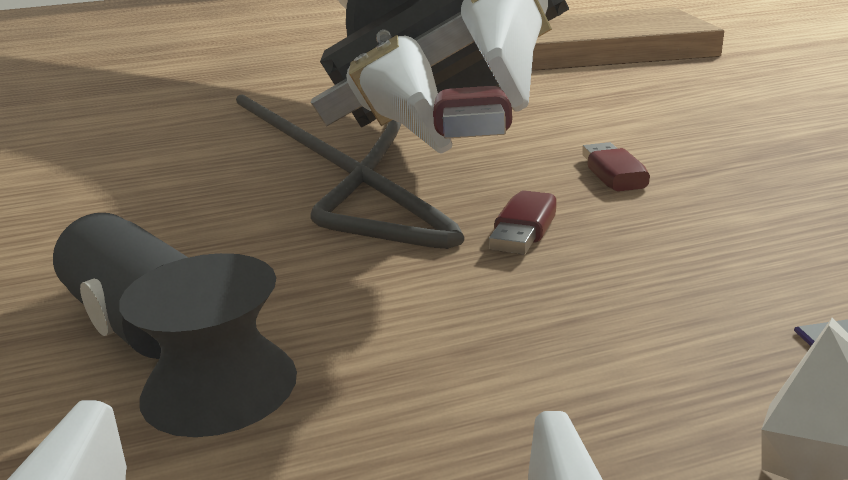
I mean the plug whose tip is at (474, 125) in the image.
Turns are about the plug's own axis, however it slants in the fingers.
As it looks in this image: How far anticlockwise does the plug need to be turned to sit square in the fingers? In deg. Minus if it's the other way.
25
